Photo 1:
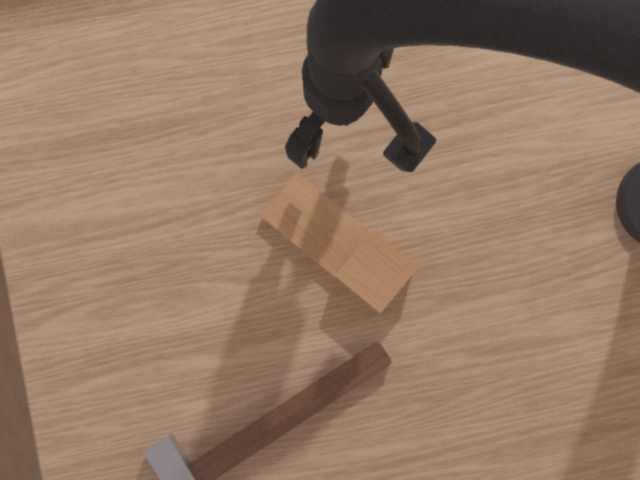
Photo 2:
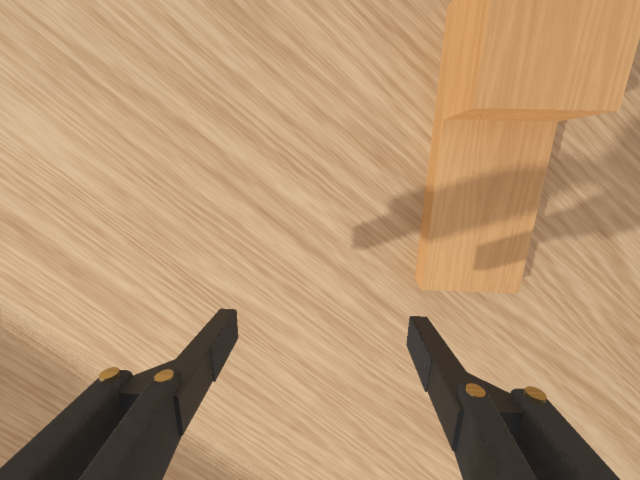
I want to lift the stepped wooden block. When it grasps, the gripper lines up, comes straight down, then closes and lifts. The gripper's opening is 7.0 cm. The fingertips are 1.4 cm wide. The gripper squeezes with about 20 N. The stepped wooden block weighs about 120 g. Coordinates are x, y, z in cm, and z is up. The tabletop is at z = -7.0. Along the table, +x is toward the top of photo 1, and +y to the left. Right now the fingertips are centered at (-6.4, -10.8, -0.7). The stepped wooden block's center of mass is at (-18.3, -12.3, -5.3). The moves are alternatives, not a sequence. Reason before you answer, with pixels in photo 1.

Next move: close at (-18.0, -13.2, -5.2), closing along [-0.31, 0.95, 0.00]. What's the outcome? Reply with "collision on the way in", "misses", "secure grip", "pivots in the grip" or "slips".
Open fingertips: (328, 263) and (399, 240)
Their height above the table: 1.8 cm
Way in: clear.
The fingers overlap it by 2.8 cm from their tips.
They meet a corner or a slope.
That's too steep for friction to hold.
Answer: slips

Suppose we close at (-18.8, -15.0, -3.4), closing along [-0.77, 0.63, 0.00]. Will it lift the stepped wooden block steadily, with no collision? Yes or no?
Open fingertips: (360, 289) and (408, 230)
Their height above the table: 3.6 cm
Way in: a finger hits the stepped wooden block at (366, 294).
Answer: No

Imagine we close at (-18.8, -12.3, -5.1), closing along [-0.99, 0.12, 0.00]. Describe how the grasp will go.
Open fingertips: (350, 298) and (358, 223)
Their height above the table: 1.9 cm
Way in: clear.
The fingers overlap it by 2.7 cm from their tips.
They meet a corner or a slope.
That's too steep for friction to hold.
Answer: It slips out as the fingers close.

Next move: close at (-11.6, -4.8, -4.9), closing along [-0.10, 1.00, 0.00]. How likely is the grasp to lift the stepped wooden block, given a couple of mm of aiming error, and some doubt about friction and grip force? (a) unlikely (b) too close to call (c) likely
Open fingertips: (236, 186) and (311, 179)
Their height above the table: 2.1 cm
Way in: clear.
Between the pads: nothing. They close 0.6 cm short of it.
Answer: a

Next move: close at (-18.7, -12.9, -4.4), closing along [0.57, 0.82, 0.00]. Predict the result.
Open fingertips: (329, 236) and (392, 280)
Their height above the table: 2.6 cm
Way in: a finger hits the stepped wooden block at (398, 273).
Answer: A finger hits the stepped wooden block on the way in.
